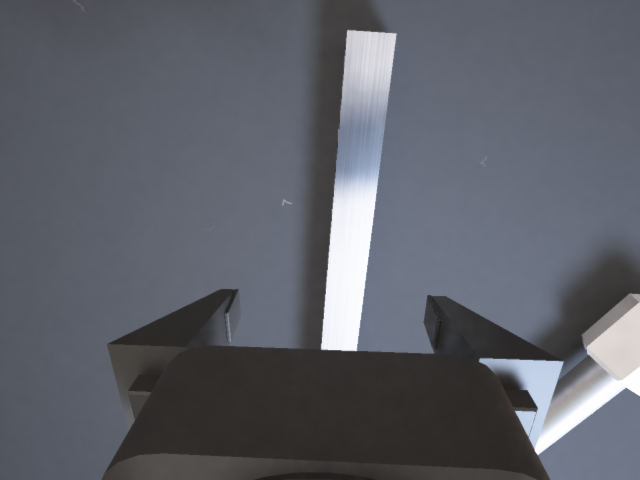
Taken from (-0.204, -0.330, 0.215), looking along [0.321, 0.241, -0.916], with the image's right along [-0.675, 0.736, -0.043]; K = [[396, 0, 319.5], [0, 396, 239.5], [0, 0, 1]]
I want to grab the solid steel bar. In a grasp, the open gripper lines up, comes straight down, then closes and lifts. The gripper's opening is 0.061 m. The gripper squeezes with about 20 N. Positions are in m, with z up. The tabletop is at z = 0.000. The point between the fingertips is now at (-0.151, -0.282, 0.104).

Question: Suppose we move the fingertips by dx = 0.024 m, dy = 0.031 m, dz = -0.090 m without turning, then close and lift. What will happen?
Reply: It's held firmly, and lifts cleanly.
